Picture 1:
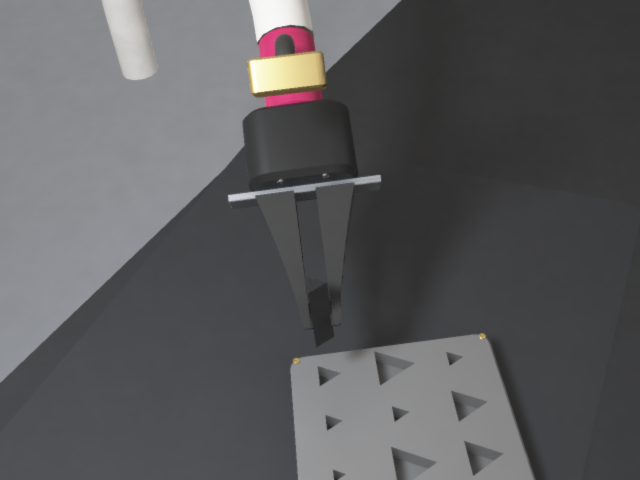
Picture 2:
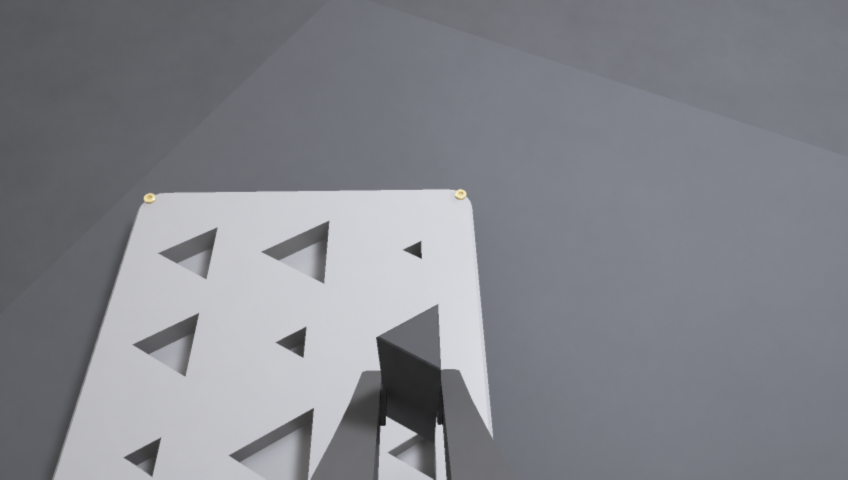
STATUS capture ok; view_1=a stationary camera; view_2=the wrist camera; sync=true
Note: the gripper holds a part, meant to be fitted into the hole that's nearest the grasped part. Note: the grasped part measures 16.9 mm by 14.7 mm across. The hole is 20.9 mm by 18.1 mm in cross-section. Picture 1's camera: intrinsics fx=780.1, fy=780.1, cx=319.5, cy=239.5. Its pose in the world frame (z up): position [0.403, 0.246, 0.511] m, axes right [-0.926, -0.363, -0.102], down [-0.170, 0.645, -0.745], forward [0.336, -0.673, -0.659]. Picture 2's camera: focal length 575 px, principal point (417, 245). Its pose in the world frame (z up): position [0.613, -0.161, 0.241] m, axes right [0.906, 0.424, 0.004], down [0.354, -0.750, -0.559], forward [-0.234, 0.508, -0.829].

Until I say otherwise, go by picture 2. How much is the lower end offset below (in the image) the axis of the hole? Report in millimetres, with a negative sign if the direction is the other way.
0
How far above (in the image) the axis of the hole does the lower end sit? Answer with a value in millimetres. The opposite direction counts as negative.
0
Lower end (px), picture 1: (321, 338)
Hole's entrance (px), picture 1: (326, 374)
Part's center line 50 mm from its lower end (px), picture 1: (314, 292)
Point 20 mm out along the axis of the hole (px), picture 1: (323, 358)
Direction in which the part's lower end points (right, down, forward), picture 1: [0.10, 0.75, 0.66]
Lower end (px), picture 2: (417, 416)
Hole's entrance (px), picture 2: (419, 452)
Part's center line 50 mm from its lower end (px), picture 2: (418, 352)
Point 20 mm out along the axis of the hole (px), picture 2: (419, 437)
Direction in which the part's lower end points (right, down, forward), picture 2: [0.00, 0.56, 0.83]
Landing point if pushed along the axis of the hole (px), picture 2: (417, 452)
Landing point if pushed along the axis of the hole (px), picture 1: (327, 374)
